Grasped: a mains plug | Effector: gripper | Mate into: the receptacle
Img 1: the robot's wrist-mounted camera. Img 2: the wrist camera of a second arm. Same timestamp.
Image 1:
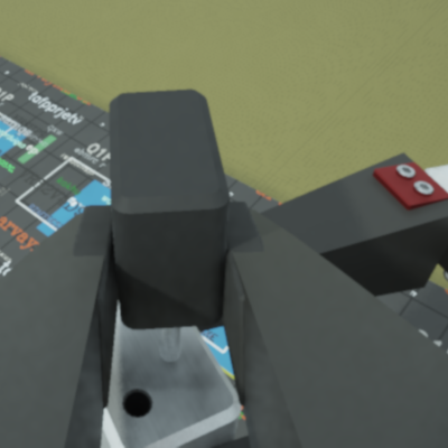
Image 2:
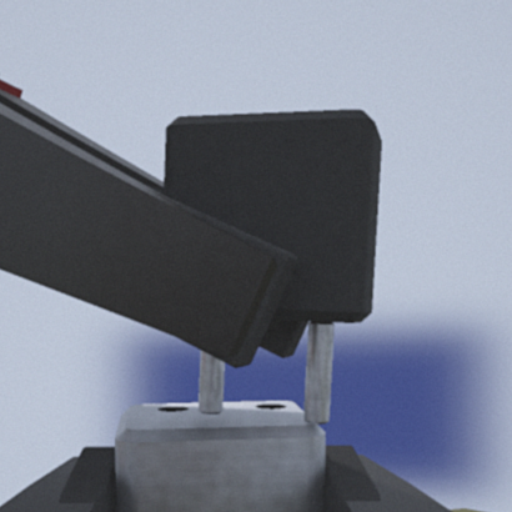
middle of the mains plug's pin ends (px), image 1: (166, 317)
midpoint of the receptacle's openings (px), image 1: (118, 363)
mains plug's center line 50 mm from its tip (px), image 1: (163, 137)
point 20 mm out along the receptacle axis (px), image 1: (118, 304)
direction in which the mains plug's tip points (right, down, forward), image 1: [0.04, 0.81, 0.58]
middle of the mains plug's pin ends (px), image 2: (262, 417)
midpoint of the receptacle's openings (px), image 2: (222, 407)
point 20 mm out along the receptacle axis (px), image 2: (221, 304)
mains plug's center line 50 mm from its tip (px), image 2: (276, 125)
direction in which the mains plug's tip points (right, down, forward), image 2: [-0.04, 1.00, 0.08]
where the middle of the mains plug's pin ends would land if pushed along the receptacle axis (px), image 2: (262, 421)
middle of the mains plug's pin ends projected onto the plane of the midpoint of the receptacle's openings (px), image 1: (166, 319)
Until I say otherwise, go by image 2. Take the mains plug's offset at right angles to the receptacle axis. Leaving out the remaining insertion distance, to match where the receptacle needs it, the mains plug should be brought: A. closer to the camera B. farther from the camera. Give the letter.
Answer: B
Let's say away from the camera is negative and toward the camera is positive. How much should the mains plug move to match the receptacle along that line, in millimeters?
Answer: -13 mm
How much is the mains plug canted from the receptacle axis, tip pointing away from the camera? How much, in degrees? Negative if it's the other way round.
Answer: -2
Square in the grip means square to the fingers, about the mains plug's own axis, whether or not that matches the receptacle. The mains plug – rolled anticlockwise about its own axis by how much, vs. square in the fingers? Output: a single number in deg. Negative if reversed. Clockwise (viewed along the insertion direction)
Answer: 3
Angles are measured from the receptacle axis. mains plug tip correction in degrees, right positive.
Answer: 3
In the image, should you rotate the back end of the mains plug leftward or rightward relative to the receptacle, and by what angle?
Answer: Leftward, 3°
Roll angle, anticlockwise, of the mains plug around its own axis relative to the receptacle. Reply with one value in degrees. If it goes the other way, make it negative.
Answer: -22
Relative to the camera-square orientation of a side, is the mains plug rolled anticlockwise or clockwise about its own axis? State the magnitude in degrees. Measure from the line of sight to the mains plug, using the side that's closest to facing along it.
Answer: clockwise, 14°
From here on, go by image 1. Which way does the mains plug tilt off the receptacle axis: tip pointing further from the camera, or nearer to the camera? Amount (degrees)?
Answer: nearer, 2°
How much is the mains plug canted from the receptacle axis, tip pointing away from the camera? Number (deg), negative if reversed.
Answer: -2
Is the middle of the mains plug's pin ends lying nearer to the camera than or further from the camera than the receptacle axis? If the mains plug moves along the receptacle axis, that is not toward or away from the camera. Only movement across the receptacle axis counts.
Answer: further
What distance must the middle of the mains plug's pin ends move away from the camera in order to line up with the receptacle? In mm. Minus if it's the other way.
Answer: -12
